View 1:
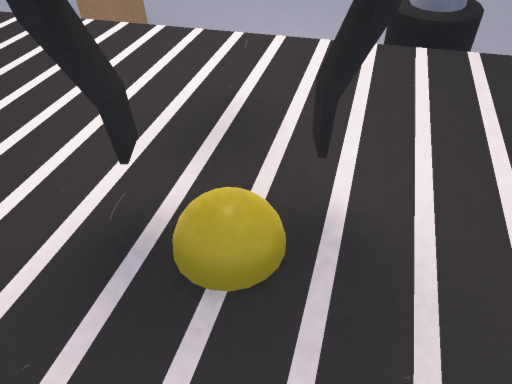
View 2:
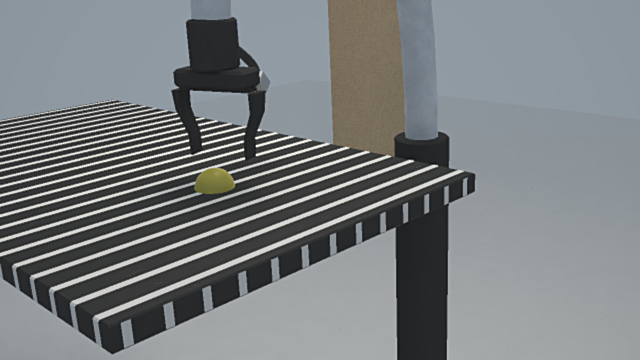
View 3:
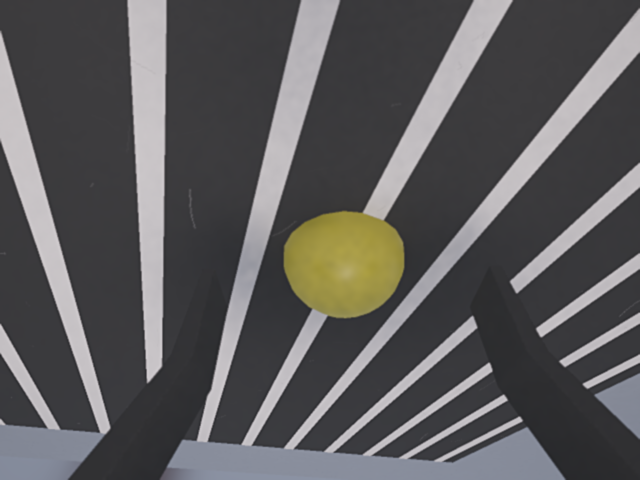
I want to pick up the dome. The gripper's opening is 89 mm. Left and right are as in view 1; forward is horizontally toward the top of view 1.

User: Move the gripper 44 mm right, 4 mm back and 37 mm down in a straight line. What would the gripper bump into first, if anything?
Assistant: The dome
